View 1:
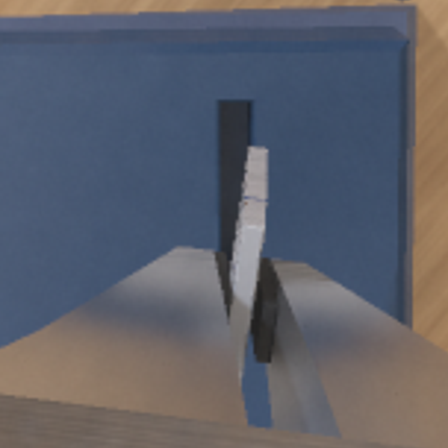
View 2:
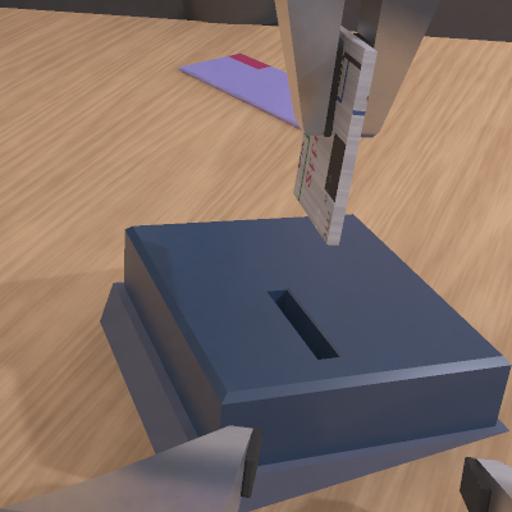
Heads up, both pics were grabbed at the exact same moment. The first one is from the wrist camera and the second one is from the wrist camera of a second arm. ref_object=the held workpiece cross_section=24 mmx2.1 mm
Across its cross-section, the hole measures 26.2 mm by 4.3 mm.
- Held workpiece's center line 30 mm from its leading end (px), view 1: (236, 340)
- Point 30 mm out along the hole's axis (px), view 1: (248, 267)
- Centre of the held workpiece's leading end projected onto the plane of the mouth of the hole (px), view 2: (301, 320)
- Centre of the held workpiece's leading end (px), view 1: (243, 246)
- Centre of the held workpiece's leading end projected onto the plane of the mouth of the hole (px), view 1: (236, 202)
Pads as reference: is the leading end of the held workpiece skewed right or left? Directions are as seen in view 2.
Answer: Left
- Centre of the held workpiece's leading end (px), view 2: (314, 219)
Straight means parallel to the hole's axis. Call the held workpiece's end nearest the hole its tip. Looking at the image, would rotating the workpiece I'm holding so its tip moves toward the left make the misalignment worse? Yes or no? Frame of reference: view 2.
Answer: Yes
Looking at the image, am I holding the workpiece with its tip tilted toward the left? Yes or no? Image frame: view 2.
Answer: Yes
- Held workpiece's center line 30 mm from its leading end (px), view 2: (346, 46)
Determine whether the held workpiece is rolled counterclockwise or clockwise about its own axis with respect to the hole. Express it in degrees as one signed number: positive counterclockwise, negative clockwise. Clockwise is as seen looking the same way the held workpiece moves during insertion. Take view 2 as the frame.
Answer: -9
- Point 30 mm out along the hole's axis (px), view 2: (321, 168)
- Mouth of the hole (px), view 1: (236, 200)
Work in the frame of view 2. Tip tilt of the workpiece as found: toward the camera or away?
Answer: As found, the tip is tilted 3° toward the camera.
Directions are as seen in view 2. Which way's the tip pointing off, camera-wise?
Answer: Toward the camera.
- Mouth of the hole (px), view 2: (301, 320)
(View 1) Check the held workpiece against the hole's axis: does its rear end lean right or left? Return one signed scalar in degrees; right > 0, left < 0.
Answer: -4
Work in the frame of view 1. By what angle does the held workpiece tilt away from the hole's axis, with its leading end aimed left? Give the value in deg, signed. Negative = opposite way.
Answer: -4
